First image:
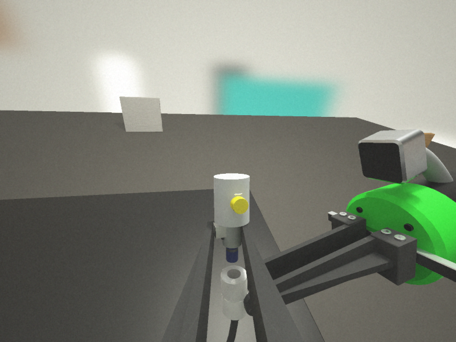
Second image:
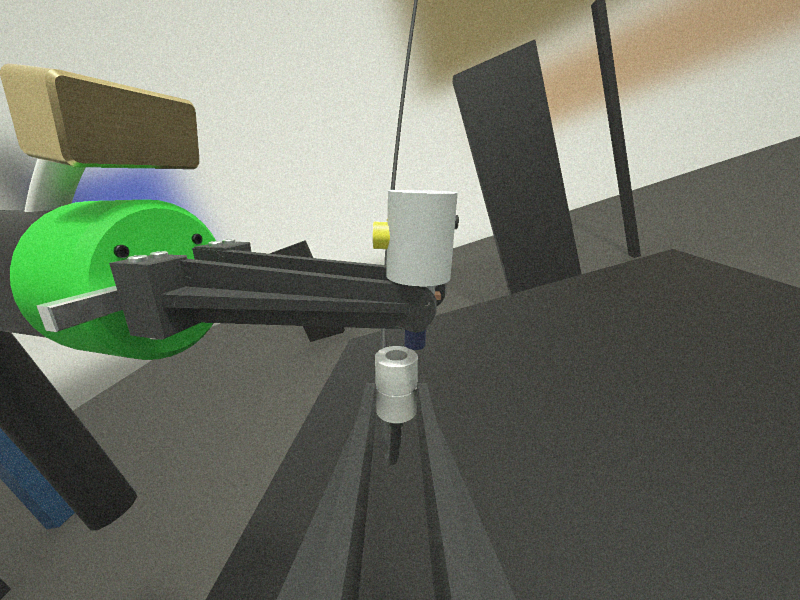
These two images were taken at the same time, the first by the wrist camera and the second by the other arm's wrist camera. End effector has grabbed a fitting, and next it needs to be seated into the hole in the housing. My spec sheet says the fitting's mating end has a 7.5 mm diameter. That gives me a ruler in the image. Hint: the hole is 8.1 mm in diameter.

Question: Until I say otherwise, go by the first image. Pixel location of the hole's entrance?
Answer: (233, 273)
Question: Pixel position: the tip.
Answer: (232, 259)
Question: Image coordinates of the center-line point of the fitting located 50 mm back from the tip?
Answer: (231, 179)
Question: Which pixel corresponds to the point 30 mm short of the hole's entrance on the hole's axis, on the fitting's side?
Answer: (232, 225)
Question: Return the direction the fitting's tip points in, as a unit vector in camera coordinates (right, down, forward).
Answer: [0.01, 0.99, 0.13]
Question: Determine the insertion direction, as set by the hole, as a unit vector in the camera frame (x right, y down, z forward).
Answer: [0.03, 0.99, 0.16]
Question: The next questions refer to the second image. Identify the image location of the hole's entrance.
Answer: (396, 355)
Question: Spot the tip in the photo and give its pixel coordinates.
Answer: (414, 345)
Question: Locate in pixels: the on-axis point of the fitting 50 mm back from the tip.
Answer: (422, 197)
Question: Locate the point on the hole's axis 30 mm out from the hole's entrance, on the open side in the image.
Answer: (396, 274)
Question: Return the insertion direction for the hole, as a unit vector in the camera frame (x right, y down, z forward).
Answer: [0.00, 0.95, 0.31]
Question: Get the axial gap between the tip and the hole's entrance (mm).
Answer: 5 mm
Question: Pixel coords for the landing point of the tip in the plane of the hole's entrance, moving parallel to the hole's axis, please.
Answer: (414, 356)
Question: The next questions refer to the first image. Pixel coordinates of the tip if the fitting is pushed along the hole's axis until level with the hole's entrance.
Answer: (232, 266)
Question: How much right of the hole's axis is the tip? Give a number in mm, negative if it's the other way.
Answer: -1
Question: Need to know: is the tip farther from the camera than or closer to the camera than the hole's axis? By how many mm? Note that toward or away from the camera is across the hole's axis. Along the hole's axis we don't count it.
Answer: farther, 7 mm
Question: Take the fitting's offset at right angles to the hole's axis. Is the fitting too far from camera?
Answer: Yes
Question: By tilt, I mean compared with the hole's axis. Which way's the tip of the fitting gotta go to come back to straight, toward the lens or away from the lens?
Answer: Away
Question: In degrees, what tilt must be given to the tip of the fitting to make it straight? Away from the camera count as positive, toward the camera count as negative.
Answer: +2.0°
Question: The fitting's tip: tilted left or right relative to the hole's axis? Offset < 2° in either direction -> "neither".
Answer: neither
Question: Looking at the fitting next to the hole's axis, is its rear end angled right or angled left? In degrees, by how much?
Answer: right, 1.4°
